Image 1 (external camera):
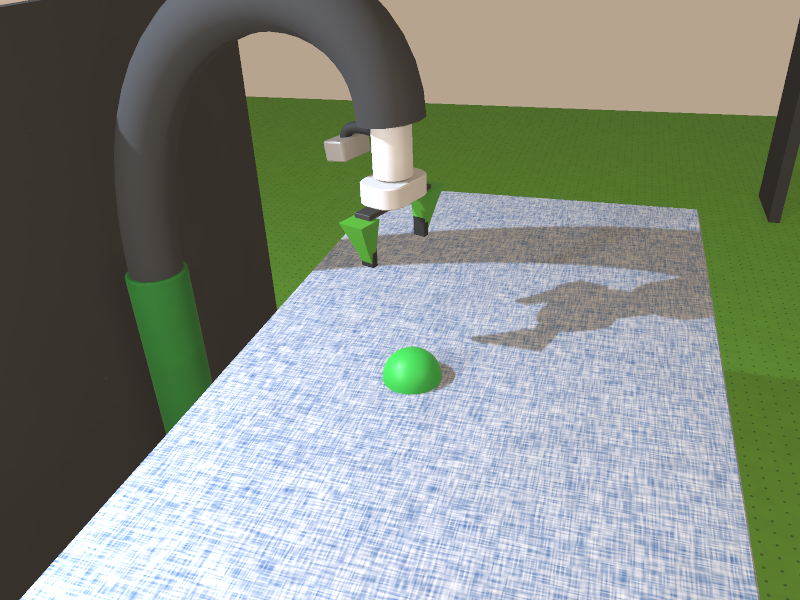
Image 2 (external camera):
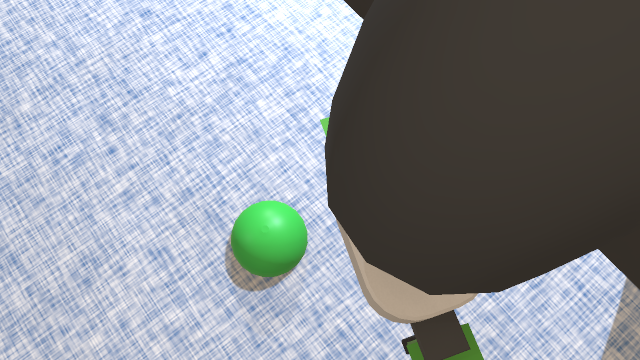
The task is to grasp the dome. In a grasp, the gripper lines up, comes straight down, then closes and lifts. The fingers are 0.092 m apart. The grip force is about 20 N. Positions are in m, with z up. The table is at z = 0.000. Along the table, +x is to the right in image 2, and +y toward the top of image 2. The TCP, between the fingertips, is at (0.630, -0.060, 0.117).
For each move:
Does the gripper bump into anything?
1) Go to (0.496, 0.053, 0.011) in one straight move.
Yes
